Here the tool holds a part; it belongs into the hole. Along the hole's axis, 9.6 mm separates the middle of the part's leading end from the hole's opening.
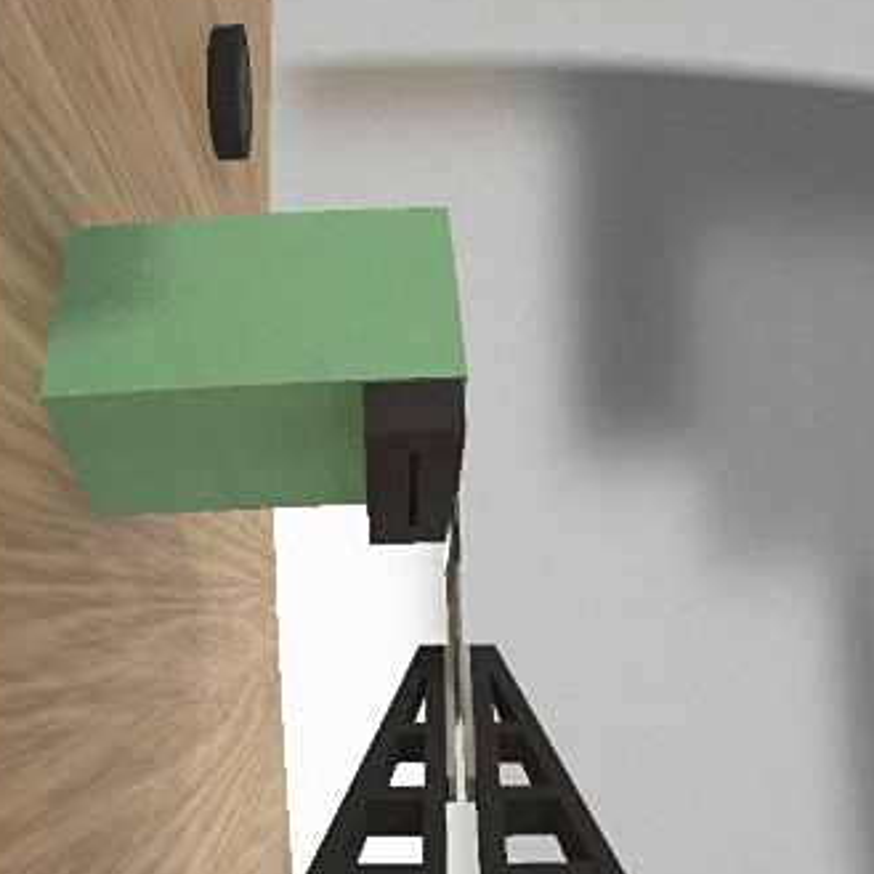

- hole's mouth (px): (413, 493)
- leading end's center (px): (451, 523)
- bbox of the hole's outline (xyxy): [407, 455, 419, 527]
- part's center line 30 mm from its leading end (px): (456, 714)
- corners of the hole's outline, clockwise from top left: (409, 455), (419, 455), (415, 527), (407, 527)
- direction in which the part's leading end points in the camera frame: [-0.02, -0.94, 0.34]
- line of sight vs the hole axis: 60°
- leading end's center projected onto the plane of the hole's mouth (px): (446, 470)
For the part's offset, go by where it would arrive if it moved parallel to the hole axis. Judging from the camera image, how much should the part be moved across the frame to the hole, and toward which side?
5.8 mm toward the left
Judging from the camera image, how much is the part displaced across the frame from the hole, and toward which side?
5.8 mm toward the right
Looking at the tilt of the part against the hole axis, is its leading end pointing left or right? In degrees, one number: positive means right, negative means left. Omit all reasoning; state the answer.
3
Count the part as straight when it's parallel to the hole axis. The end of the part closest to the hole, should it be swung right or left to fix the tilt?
It should be swung left.
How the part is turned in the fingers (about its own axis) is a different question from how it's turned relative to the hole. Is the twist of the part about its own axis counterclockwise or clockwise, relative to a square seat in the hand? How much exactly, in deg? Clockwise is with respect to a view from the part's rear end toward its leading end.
clockwise, 3°
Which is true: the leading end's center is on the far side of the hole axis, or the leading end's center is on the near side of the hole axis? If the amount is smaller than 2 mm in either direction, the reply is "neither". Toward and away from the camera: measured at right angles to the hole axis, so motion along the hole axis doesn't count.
near side
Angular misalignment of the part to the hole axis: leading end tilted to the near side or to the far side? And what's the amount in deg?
near side, 8°
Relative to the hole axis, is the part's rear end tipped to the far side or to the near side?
far side
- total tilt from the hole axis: 9°
